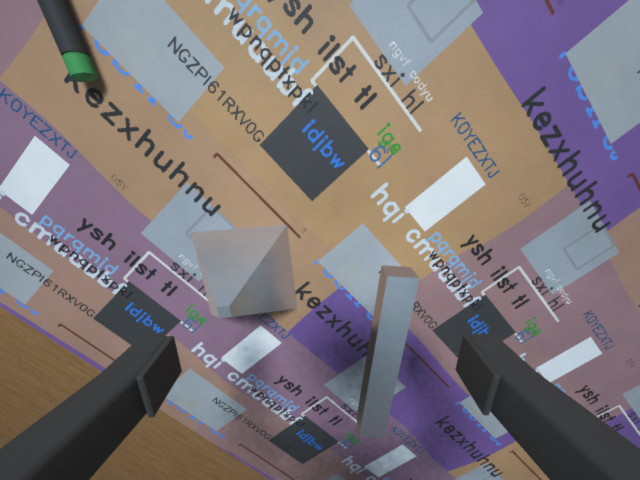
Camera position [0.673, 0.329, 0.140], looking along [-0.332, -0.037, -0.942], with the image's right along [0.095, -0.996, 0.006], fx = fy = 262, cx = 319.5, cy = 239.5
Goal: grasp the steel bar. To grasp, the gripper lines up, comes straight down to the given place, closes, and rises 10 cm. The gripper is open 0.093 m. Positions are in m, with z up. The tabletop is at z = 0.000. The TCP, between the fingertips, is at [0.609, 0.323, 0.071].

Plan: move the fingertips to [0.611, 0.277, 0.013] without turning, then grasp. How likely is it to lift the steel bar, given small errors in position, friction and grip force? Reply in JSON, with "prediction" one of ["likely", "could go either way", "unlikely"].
{"prediction": "could go either way"}

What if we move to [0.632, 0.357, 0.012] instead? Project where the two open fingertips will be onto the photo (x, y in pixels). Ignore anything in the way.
[164, 227] and [347, 226]

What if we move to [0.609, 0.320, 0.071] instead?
[185, 354] and [465, 352]

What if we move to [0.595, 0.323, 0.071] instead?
[182, 386] and [447, 384]

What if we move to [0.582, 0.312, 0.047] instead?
[234, 363] and [439, 362]

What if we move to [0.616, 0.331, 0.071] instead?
[151, 334] and [439, 333]

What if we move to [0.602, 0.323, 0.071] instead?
[180, 371] and [453, 370]

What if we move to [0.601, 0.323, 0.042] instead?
[213, 318] and [420, 318]

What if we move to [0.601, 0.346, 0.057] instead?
[136, 340] and [375, 339]
